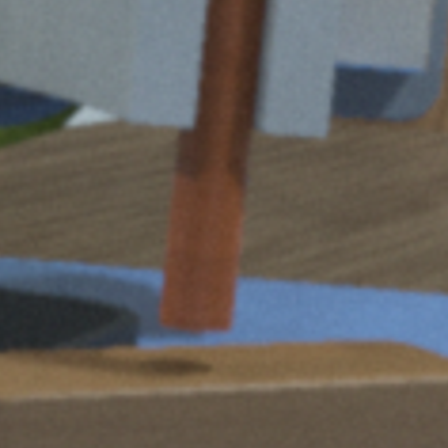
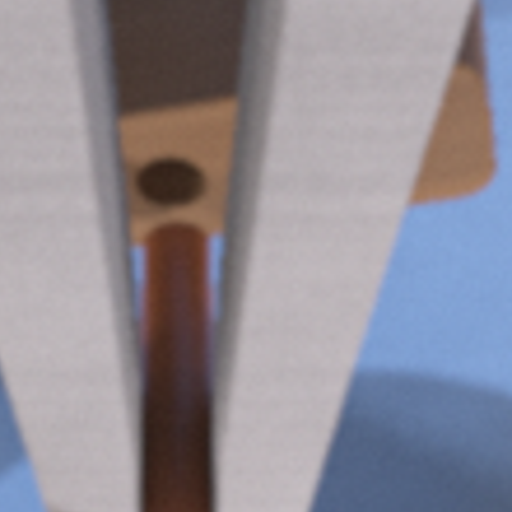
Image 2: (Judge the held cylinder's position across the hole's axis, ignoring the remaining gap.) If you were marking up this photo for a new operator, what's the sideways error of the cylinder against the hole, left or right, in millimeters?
Right, 0.9 mm
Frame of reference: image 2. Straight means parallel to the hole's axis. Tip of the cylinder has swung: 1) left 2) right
1
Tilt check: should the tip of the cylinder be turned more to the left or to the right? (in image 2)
right
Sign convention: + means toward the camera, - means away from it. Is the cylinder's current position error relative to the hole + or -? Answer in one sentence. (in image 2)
The error is -.
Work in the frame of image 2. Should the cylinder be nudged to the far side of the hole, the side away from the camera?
No
